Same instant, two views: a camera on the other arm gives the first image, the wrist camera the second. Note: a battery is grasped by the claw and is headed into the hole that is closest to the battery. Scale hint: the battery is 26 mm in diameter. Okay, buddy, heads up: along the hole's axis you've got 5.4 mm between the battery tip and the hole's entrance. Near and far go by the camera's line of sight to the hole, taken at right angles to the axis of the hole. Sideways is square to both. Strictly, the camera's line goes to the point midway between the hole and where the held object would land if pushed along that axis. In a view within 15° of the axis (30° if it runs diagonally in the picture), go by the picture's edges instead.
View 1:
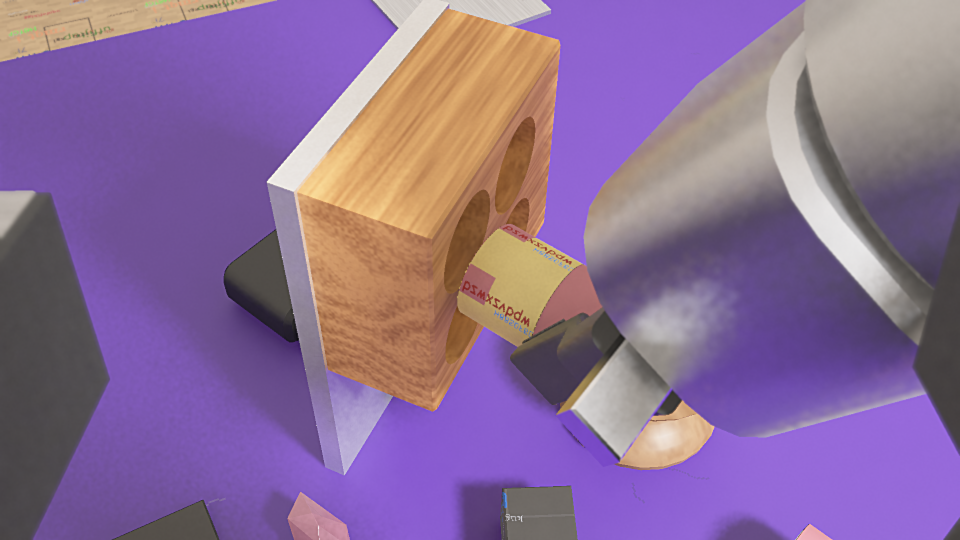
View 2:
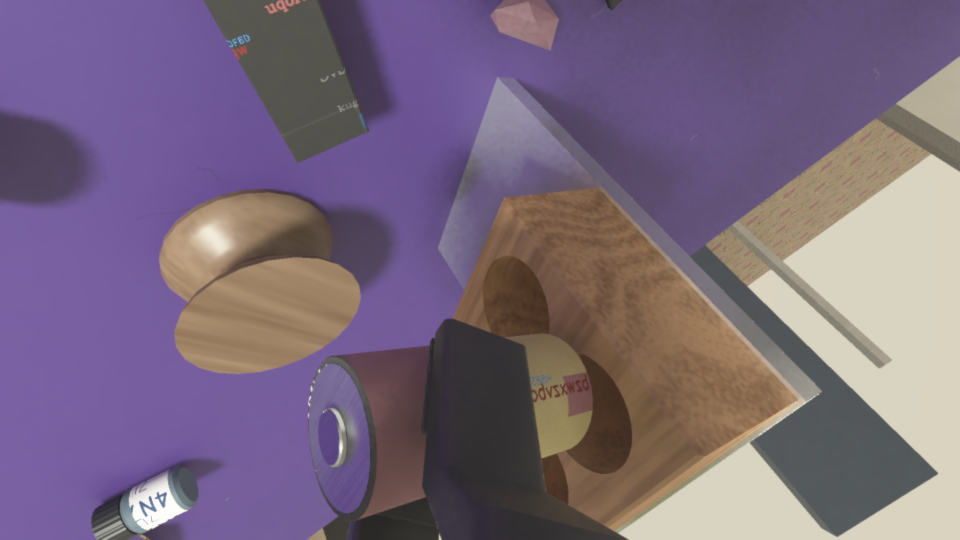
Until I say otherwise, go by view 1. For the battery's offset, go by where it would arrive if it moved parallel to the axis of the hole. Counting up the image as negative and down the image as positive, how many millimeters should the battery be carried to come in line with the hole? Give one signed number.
-4.7 mm
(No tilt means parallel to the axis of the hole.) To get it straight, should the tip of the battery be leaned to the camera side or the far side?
Lean it 5° to the camera side.
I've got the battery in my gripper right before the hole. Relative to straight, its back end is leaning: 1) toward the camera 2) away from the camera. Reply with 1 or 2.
1
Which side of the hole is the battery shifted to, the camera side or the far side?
The far side, 5.5 mm.
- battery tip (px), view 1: x=486, y=268
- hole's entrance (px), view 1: x=467, y=242
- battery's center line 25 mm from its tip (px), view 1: x=568, y=316
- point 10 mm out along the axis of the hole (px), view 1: x=504, y=254
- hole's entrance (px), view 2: x=582, y=411
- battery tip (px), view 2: x=547, y=391
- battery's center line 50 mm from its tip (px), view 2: x=336, y=436
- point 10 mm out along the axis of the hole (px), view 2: x=549, y=426
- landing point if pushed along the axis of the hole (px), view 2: x=564, y=384
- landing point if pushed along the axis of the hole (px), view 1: x=467, y=261
